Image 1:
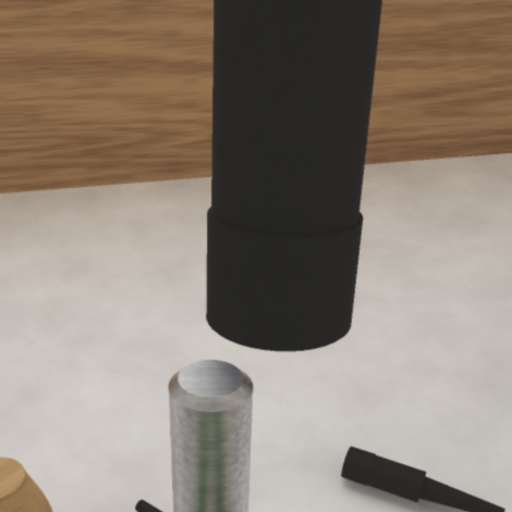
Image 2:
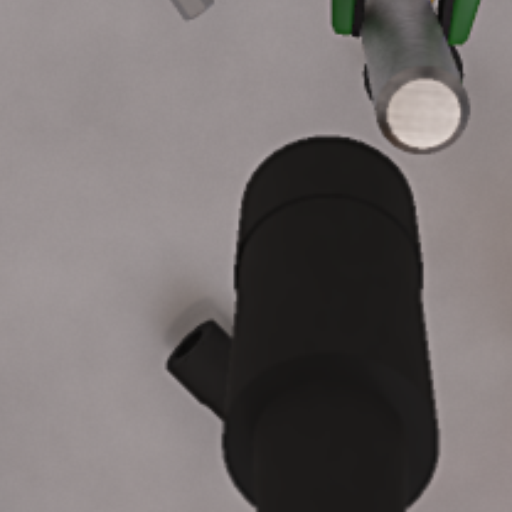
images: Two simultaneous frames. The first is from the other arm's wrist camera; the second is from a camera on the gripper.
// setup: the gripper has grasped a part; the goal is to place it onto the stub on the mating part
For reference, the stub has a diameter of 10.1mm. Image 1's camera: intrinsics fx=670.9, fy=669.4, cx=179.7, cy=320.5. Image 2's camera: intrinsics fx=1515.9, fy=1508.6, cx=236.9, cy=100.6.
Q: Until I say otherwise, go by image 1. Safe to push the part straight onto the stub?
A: Not yet. Tilt the part's rear end 5° toward the camera, pivoting on its leading end. Move the part 8.1 mm left and 12.8 mm toward the camera. Then slide it straight on.
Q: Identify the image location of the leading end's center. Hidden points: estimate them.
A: x=277, y=319
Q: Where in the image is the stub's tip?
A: x=210, y=377
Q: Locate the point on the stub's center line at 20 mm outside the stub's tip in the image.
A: x=210, y=217
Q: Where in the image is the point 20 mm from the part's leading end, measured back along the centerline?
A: x=286, y=168
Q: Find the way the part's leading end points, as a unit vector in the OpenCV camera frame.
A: [0.01, 0.90, 0.43]
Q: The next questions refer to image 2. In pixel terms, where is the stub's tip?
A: x=423, y=113
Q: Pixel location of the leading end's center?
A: x=327, y=214
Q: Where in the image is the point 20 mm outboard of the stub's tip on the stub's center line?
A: x=442, y=178
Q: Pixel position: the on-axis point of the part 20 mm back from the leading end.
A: x=328, y=306
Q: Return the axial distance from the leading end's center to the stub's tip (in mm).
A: 0.9
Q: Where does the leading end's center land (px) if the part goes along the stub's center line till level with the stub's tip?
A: x=327, y=211
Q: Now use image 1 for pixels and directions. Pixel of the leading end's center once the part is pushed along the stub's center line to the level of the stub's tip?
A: x=277, y=325
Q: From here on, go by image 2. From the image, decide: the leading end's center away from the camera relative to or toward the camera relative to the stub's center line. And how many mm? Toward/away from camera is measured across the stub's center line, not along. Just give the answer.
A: 9.3 mm away
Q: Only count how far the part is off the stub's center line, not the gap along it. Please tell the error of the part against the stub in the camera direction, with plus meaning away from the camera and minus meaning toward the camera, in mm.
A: +9.3 mm
